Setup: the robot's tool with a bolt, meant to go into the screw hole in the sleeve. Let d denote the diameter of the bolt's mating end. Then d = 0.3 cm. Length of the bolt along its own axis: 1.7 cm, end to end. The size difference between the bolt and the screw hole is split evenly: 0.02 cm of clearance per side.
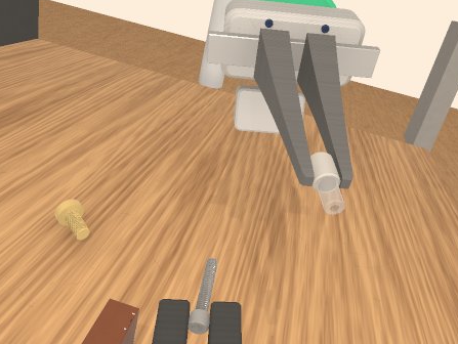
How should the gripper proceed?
Swing the bolt's rear end 8° right and 8° away from the camera, pivoting on its tip. Shift the bolt 38.4 mm right and 21.1 mm away from the camera. Then push it straight in.
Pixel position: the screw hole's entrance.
(334, 208)
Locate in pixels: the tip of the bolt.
(212, 261)
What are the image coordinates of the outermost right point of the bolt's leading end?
(217, 261)
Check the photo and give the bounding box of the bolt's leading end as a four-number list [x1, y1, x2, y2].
[206, 257, 218, 265]
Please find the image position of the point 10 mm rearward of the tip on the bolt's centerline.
(204, 296)
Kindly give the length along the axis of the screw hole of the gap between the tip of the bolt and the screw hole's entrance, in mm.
27.9
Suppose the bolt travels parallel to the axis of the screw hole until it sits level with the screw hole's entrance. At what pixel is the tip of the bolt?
(214, 182)
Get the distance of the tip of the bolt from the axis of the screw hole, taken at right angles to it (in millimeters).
43.8
